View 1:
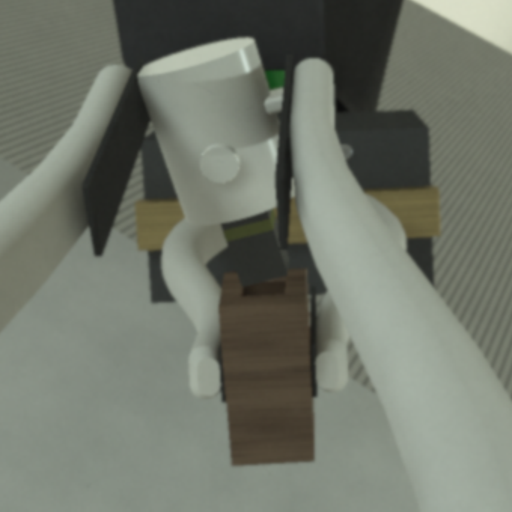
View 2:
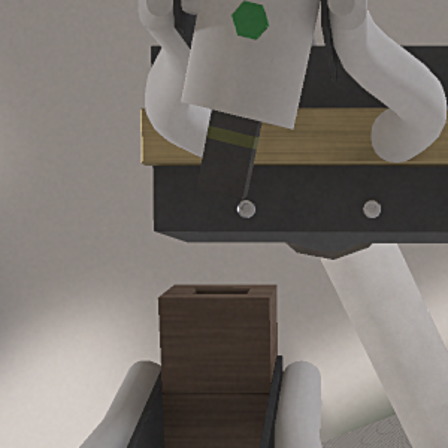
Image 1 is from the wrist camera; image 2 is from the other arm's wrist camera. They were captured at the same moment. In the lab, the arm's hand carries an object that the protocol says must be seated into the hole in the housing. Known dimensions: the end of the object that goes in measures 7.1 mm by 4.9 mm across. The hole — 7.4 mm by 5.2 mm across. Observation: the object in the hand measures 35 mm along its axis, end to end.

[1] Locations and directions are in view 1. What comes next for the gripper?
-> Tilt the object's back end 13 deg right, pivoting on its leading end. Move the object 19.0 mm away from the camera. Then guide it straight in.
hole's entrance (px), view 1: [264, 287]
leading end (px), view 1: [266, 273]
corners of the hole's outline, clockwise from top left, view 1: [243, 280], [286, 278], [285, 293], [241, 295]
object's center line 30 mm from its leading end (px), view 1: [204, 88]
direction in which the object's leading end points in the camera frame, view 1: [0.26, 0.92, 0.30]
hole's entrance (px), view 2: [220, 290]
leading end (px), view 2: [221, 193]
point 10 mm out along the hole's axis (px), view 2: [217, 216]
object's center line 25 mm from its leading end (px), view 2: [255, 24]
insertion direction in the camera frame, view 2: [0.00, 0.97, 0.25]
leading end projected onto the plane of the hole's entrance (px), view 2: [224, 273]
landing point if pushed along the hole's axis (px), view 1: [270, 345]
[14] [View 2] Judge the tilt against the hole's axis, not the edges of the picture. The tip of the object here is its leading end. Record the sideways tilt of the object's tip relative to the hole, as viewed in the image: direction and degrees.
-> Left, 13°
